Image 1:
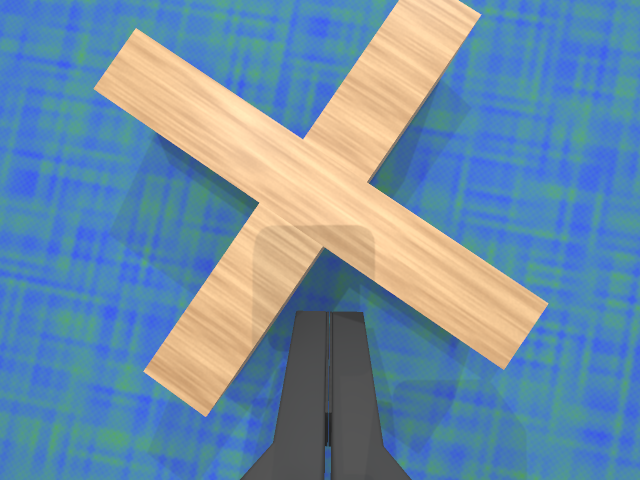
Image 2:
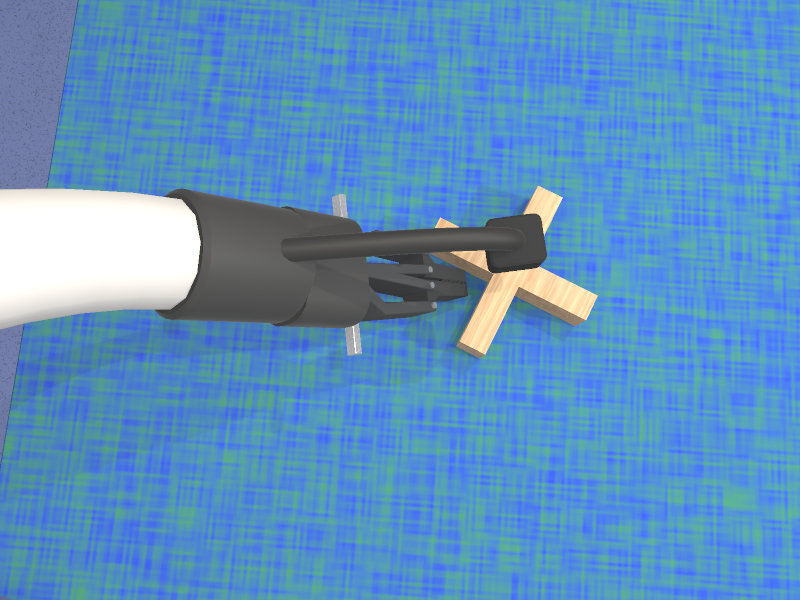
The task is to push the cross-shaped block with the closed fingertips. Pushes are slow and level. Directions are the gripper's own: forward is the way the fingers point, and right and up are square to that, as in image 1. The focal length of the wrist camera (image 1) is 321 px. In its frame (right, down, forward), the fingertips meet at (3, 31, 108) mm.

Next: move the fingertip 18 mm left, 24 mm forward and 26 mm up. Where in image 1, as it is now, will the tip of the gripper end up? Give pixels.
(278, 226)

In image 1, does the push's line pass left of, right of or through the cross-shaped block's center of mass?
Left of it

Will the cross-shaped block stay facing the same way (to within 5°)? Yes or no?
No

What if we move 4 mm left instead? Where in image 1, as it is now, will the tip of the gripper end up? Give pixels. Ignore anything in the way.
(318, 332)

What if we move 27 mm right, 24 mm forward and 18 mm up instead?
(405, 247)

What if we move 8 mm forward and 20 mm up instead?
(329, 274)

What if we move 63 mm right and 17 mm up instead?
(544, 303)
